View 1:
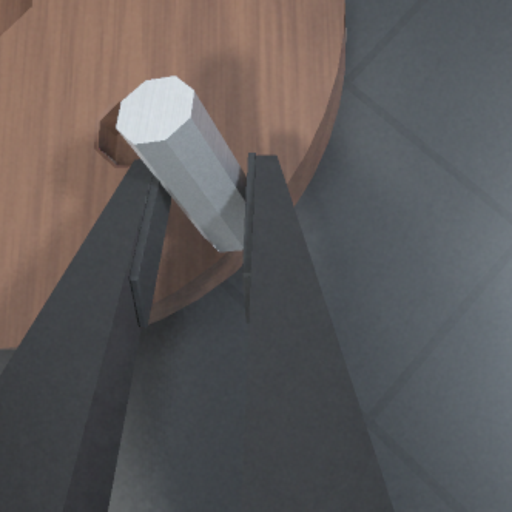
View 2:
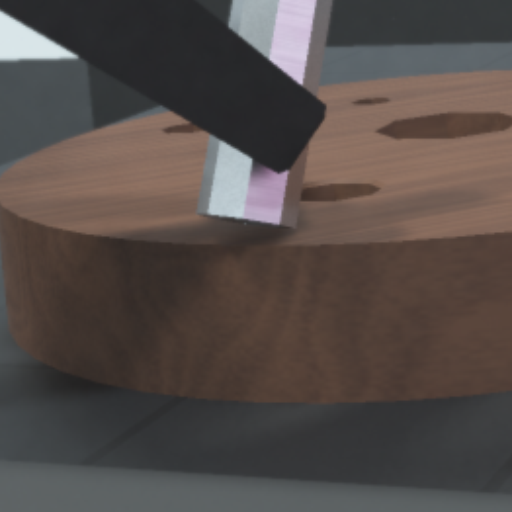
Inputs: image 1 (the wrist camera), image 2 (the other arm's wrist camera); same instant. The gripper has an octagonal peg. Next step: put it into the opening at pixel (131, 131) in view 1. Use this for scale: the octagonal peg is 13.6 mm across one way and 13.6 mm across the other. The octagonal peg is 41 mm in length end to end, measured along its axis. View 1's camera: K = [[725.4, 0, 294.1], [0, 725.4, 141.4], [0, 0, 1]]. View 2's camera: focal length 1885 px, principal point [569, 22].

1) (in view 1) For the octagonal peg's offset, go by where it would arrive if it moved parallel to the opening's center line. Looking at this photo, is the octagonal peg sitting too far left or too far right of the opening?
It's sitting too far right.
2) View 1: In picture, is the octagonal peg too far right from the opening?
Yes
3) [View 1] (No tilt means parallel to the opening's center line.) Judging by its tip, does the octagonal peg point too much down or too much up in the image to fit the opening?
down
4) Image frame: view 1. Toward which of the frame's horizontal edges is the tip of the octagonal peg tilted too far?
Toward the bottom edge
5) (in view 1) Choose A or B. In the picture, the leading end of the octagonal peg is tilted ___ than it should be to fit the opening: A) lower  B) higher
A
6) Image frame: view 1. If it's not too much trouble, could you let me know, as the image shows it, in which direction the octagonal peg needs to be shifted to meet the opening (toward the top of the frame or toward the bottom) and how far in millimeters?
Toward the top of the frame, 21.9 mm
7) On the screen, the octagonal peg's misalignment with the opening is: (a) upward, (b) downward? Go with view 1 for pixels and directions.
(b) downward
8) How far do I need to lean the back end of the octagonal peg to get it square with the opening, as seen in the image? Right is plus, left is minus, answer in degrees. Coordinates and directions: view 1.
11°
